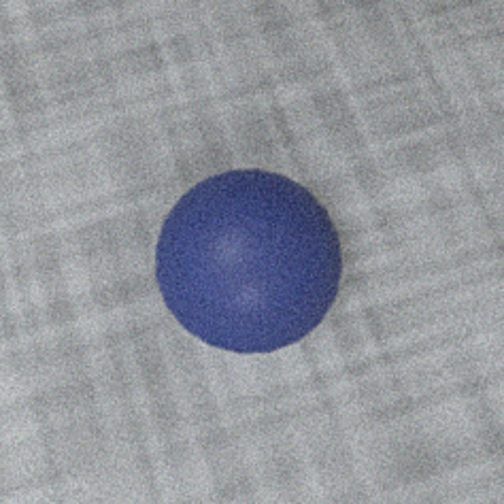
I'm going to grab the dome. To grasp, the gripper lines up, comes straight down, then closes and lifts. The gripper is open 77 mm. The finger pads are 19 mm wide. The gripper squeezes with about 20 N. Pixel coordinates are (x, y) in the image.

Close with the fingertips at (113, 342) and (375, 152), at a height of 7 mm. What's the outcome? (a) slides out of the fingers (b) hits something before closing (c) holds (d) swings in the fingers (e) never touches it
c
